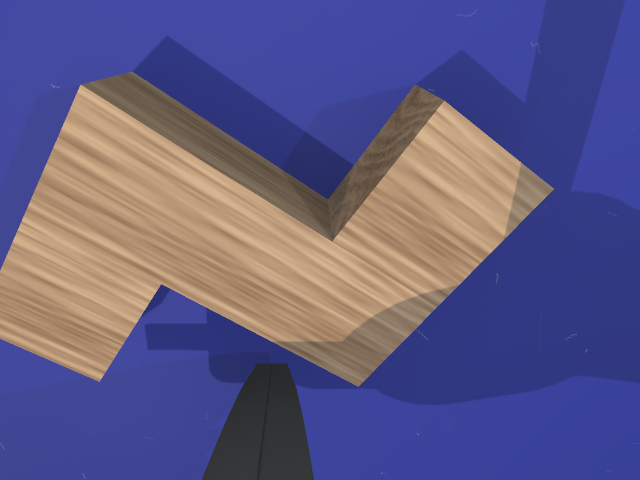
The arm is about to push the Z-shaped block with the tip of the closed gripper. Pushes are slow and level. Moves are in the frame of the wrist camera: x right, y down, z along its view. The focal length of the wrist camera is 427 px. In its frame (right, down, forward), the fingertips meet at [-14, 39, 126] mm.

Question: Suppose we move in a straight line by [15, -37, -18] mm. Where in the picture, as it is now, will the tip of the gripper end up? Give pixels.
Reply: [326, 249]

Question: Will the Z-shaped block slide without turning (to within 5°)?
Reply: No.
